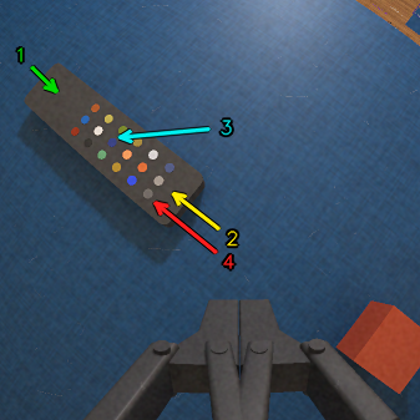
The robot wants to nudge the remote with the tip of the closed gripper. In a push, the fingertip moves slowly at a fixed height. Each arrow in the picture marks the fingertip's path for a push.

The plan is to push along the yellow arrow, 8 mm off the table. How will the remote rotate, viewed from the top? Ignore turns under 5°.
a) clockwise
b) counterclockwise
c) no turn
c
